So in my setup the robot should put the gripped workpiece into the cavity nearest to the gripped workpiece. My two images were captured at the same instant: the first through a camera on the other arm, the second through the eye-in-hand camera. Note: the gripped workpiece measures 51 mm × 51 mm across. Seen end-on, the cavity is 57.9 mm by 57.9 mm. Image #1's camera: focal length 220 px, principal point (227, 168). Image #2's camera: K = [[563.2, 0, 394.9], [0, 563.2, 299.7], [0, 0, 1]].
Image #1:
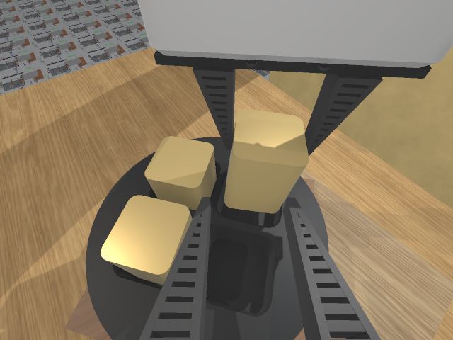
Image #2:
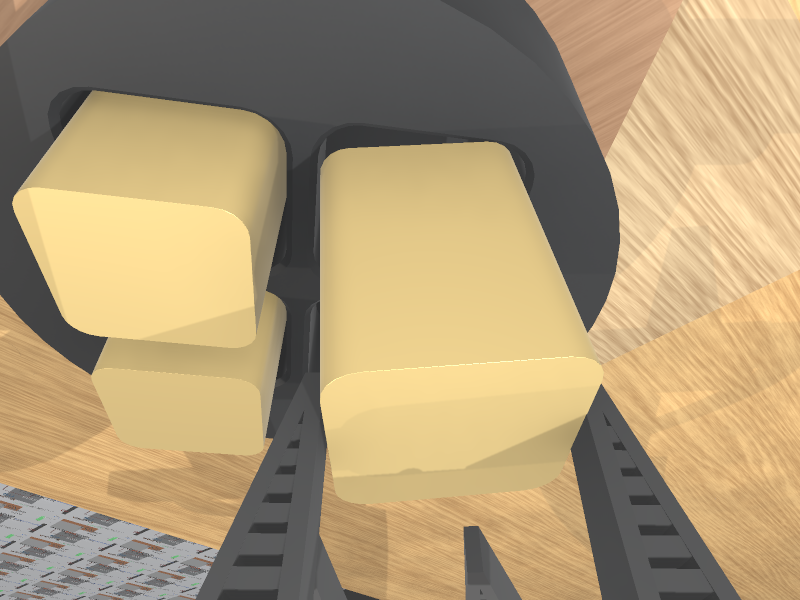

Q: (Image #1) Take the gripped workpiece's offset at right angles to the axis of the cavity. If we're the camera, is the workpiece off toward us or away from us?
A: away from us

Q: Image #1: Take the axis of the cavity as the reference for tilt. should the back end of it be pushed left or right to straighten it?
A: left

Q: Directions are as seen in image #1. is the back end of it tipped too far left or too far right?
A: right

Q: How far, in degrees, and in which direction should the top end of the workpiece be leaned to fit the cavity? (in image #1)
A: 5° to the left

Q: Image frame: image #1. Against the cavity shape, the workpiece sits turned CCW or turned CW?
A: CCW

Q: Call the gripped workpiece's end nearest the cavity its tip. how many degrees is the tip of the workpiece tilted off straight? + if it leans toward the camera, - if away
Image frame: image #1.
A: +2°

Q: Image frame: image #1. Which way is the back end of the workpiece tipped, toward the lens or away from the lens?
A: Away from the lens
